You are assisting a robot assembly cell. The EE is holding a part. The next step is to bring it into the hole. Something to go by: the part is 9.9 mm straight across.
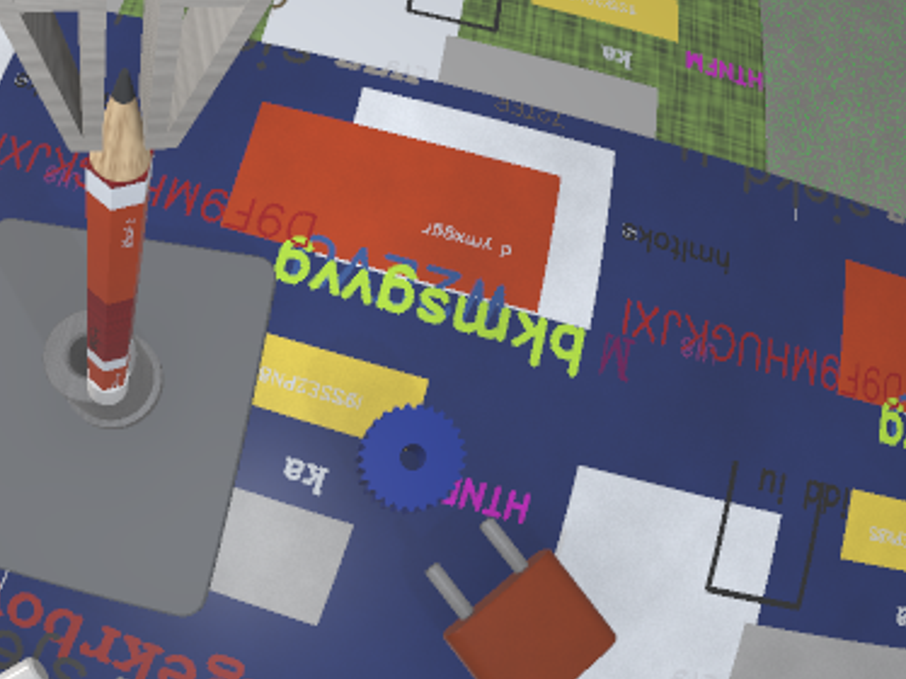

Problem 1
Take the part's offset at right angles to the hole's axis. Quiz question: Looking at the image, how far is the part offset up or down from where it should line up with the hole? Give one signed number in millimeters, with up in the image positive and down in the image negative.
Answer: -9 mm
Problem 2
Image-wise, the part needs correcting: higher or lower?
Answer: Higher
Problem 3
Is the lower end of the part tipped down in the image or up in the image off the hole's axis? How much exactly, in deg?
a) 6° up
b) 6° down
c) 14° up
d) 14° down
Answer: b
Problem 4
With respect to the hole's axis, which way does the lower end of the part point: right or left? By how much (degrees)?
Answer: 13° left
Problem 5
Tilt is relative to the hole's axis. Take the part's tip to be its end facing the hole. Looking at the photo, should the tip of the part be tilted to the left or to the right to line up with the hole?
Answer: To the right.
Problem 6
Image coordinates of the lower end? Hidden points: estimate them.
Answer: (107, 387)
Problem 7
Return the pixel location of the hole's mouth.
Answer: (88, 354)
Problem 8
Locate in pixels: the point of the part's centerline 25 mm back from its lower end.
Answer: (109, 352)
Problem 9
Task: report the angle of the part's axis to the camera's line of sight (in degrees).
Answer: 18
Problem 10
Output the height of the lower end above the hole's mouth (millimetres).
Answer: 1
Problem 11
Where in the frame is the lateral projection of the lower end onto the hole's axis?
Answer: (87, 353)
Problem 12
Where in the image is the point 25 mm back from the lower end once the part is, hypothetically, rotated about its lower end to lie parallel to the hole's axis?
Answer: (83, 364)
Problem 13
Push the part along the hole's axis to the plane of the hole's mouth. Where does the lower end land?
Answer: (108, 388)
